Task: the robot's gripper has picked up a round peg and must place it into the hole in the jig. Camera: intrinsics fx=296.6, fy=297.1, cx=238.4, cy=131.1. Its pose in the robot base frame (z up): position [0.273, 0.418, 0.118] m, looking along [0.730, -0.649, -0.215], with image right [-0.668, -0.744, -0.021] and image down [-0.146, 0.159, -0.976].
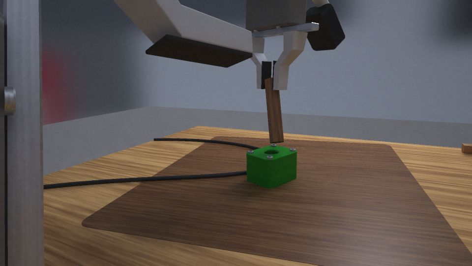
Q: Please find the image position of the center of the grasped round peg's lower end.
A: (276, 142)
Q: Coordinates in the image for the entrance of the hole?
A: (271, 151)
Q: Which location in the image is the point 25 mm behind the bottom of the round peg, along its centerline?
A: (274, 118)
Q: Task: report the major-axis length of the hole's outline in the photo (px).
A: 14
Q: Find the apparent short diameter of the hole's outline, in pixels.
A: 4
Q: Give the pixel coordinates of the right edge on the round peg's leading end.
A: (284, 141)
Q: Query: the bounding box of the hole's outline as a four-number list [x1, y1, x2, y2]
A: [264, 149, 278, 153]
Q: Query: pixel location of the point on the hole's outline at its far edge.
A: (271, 149)
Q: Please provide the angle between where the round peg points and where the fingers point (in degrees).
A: 21
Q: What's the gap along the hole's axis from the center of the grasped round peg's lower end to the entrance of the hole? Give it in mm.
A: 10 mm
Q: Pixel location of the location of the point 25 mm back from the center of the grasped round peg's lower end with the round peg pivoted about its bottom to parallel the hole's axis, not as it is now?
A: (277, 118)
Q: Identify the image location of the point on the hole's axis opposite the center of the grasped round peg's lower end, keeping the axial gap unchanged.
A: (271, 142)
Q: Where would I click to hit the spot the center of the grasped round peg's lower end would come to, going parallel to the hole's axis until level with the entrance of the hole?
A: (276, 151)
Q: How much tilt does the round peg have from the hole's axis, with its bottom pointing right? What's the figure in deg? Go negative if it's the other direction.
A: 5
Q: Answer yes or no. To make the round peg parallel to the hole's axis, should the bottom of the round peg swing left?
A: yes
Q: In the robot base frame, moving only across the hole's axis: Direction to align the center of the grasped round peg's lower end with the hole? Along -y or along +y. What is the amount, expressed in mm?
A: 5 mm +y
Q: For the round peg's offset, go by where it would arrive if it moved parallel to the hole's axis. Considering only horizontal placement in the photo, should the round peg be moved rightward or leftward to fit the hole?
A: It should be moved leftward.
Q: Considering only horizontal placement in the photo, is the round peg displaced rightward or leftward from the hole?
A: It's displaced rightward.
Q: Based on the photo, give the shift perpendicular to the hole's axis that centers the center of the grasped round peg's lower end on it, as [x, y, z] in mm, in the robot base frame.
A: [3.2, 5.3, 0.0]
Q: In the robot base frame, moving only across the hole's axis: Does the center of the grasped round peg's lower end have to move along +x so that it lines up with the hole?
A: yes
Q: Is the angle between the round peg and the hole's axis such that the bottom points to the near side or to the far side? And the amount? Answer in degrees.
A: 21° to the near side
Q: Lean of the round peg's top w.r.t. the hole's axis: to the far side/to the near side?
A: far side
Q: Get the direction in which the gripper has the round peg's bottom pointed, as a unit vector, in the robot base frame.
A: [-0.31, 0.21, -0.93]
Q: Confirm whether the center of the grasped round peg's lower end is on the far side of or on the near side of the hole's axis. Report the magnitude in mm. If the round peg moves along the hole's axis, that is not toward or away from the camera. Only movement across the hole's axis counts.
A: Hard to tell from this view: somewhere between 5 mm to the near side and 11 mm to the far side. I'd look again from closer, or from another side.
